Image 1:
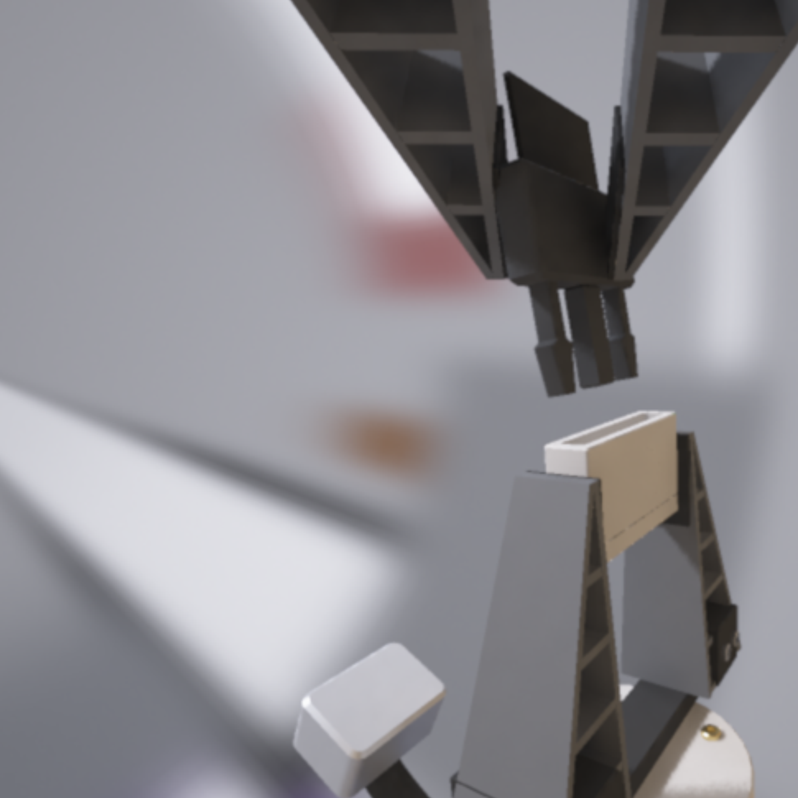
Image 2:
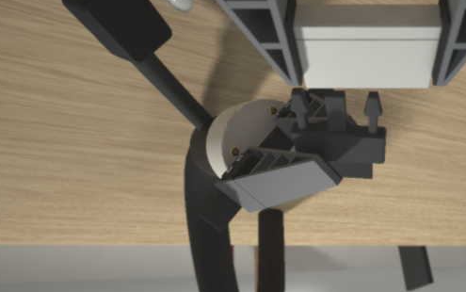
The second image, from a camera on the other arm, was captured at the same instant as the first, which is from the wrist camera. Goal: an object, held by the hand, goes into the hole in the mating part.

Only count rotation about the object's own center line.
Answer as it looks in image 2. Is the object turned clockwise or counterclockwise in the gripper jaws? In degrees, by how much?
counterclockwise, 29°

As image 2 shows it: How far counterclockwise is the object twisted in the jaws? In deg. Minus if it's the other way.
29

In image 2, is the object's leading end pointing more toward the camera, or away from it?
toward

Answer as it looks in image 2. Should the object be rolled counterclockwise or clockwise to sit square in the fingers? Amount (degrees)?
clockwise, 29°
